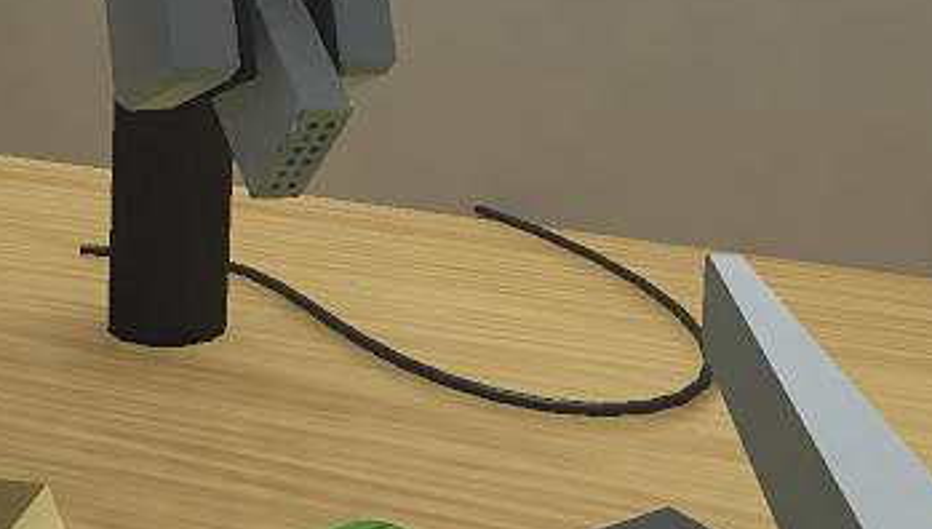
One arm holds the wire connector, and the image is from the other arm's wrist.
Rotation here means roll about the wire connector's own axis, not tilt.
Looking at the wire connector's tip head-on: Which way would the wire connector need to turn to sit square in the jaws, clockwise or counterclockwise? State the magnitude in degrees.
counterclockwise, 5°
